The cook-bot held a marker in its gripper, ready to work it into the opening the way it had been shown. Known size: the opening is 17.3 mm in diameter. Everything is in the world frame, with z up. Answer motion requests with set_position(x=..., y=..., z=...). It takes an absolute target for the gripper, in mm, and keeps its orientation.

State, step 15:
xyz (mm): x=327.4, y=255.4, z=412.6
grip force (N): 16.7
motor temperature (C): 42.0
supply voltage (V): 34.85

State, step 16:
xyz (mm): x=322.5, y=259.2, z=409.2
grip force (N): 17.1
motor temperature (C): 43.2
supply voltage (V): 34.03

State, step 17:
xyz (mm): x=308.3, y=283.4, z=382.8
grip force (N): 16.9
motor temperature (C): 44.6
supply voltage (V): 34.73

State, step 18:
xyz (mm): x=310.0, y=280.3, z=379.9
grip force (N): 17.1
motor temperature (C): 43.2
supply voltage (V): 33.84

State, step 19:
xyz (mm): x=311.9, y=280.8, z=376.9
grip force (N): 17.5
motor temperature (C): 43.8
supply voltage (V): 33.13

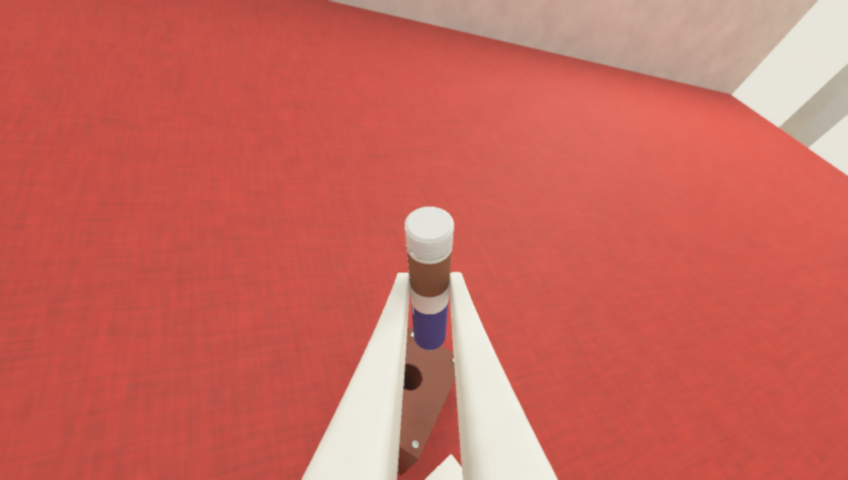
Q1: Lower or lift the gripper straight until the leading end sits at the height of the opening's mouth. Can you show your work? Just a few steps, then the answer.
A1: Now at x=311.9, y=280.8, z=376.9
Move by x=0.0, y=0.0, z=-38.5
x: 311.9 + 0.0 = 311.9
y: 280.8 + 0.0 = 280.8
z: 376.9 - 38.5 = 338.4
Answer: set_position(x=311.9, y=280.8, z=338.4)
